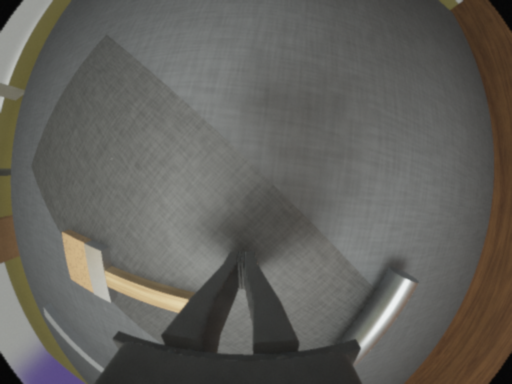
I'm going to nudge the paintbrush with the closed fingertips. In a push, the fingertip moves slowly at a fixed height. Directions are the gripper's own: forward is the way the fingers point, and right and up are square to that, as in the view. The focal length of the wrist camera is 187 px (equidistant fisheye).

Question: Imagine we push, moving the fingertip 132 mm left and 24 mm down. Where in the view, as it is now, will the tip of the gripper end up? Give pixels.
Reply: (110, 274)

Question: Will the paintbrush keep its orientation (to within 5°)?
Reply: No

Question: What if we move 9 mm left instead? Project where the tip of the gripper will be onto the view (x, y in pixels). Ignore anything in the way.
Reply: (230, 264)

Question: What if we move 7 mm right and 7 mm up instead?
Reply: (251, 255)

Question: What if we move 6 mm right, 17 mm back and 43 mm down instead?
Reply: (252, 322)

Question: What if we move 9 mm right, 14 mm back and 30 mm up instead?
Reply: (254, 230)
